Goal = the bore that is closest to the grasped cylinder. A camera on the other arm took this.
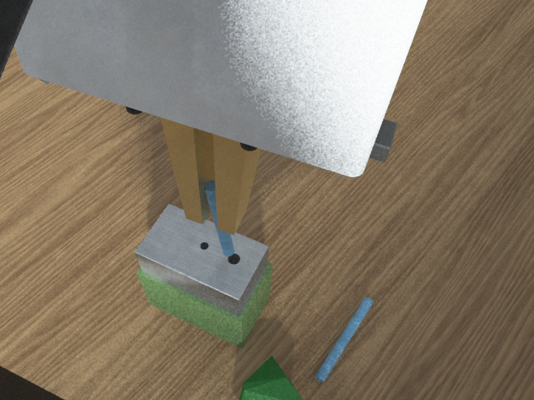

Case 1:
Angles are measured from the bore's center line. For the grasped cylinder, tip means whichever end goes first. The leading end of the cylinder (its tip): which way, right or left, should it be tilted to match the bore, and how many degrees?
Left, 4°
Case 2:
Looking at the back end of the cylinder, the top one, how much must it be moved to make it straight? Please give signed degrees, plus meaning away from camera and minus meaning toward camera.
+4°
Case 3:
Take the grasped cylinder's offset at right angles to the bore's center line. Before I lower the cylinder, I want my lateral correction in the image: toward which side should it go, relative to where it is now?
The right.
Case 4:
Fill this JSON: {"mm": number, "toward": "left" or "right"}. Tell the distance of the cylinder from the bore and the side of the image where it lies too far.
{"mm": 2.2, "toward": "left"}
